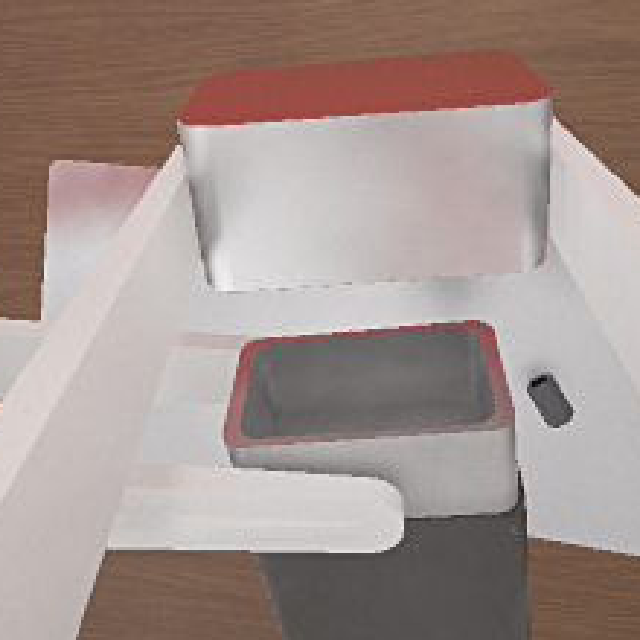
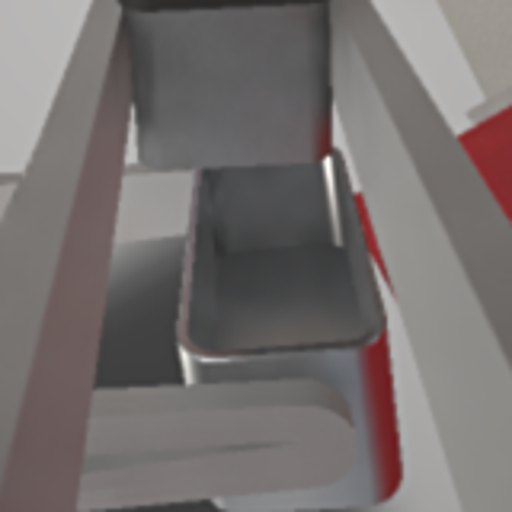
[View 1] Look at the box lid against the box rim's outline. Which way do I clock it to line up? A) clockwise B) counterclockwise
A

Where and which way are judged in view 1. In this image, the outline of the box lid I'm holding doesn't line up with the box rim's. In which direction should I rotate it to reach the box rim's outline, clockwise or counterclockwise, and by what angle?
Clockwise, 3°.

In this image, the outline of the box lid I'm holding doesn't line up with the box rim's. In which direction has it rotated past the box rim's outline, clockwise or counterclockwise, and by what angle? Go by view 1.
Counterclockwise, 3°.

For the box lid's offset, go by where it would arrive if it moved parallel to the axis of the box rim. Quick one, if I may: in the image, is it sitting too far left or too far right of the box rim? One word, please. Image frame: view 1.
right

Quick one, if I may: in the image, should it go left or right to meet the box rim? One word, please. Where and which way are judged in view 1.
left

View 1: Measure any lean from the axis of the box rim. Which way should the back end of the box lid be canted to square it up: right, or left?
It should be canted left.

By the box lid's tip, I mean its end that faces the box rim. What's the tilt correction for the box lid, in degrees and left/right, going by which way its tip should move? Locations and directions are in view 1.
4° right

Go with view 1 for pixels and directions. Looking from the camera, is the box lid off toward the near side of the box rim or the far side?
Far side

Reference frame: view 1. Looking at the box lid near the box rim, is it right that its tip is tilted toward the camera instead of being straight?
Yes

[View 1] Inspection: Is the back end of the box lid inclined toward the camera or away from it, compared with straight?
The back end is inclined 5° away from the camera.
